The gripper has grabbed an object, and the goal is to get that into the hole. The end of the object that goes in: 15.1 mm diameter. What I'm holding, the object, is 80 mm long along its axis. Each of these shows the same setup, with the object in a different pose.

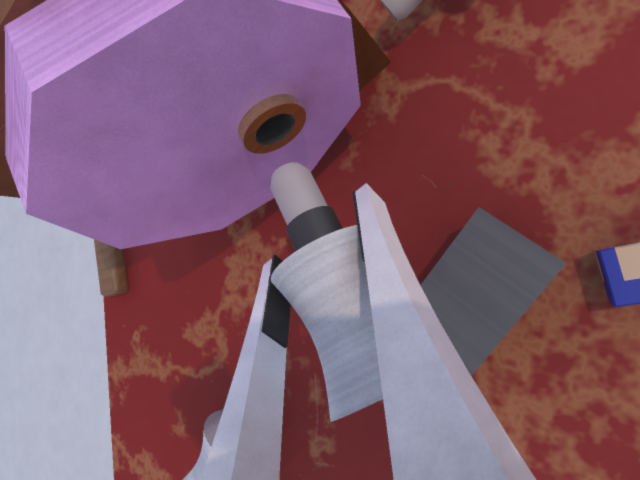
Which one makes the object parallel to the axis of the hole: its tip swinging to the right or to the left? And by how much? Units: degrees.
5 degrees left

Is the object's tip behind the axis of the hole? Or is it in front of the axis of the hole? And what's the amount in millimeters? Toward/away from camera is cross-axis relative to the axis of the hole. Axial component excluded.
3.0 mm in front

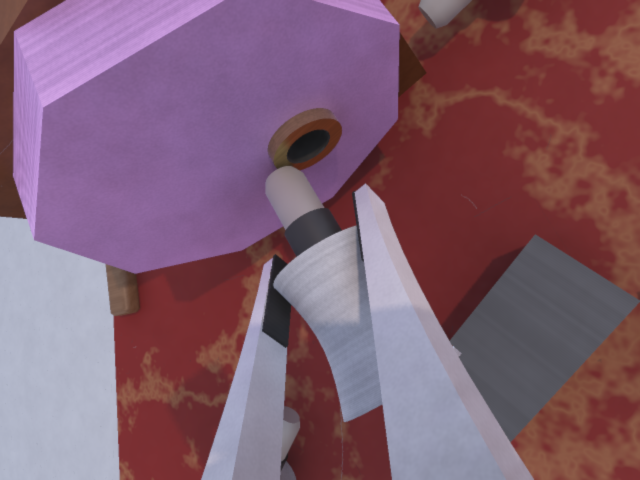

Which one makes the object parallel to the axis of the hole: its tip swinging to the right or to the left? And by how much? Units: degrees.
0 degrees

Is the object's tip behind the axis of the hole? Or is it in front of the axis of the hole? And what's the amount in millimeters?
6.1 mm behind

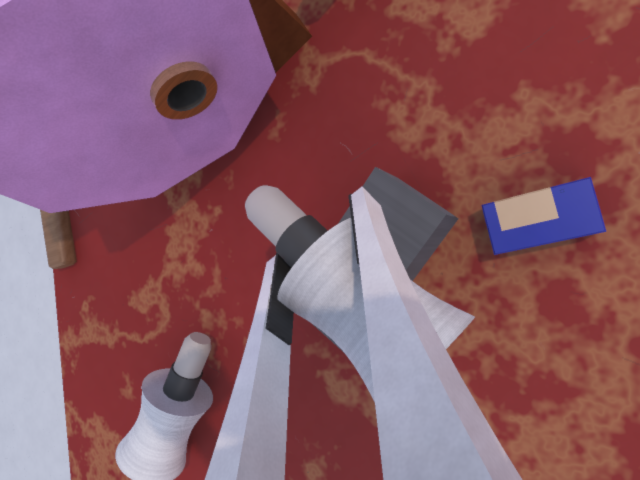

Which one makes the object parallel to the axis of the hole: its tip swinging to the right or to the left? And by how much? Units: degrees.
13 degrees right

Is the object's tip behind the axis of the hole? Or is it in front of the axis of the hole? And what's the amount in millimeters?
4.3 mm in front

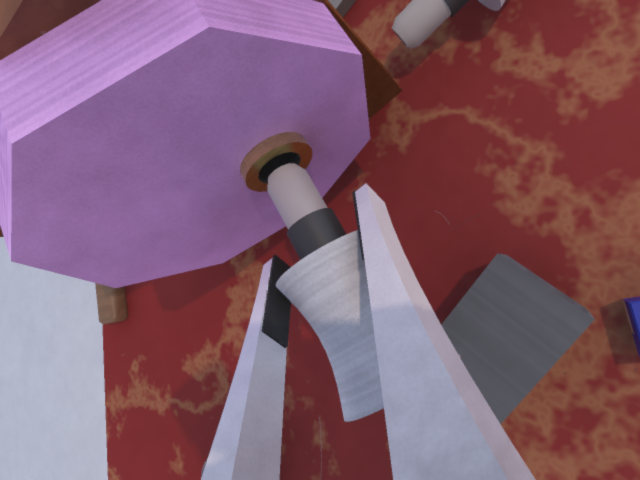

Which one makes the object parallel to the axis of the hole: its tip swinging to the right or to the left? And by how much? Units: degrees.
1 degree left

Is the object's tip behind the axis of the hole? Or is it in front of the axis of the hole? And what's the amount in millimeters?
0.0 mm

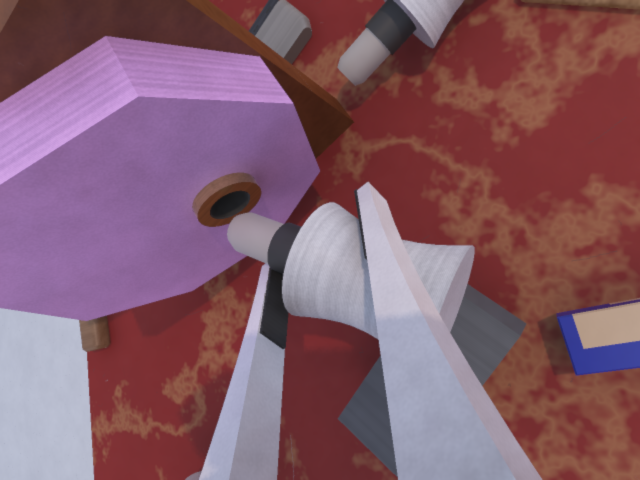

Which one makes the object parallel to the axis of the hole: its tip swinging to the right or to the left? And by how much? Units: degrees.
31 degrees right

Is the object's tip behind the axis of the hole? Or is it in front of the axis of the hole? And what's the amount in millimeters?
0.3 mm in front

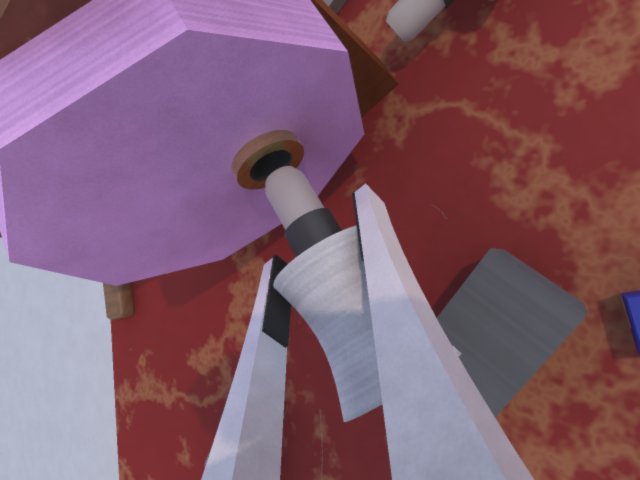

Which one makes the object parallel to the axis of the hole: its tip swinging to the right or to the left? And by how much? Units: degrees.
0 degrees

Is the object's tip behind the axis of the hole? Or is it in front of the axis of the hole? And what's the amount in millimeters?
1.7 mm behind

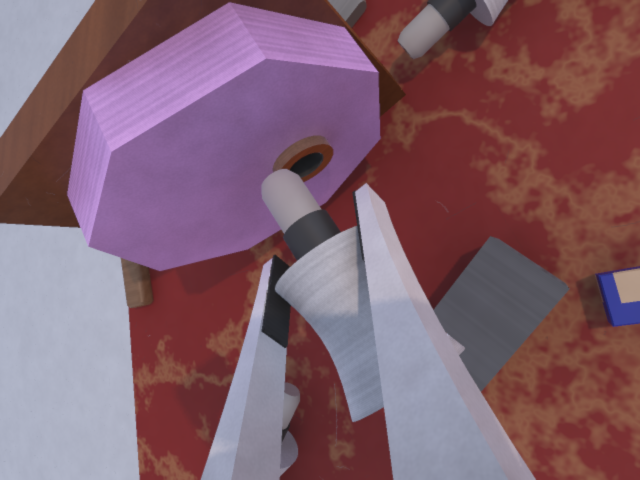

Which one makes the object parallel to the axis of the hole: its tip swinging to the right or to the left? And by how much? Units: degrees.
2 degrees right

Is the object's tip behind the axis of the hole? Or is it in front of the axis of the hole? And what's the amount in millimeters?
23.5 mm in front

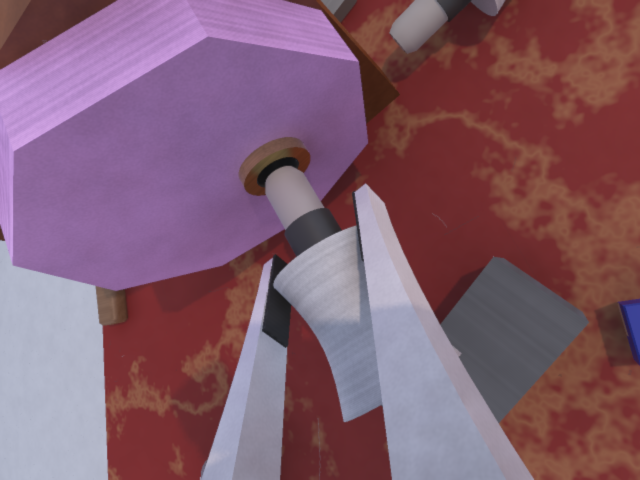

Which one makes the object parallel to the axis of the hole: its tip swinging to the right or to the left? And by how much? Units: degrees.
0 degrees

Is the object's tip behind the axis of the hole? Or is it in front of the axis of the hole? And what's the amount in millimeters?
0.0 mm
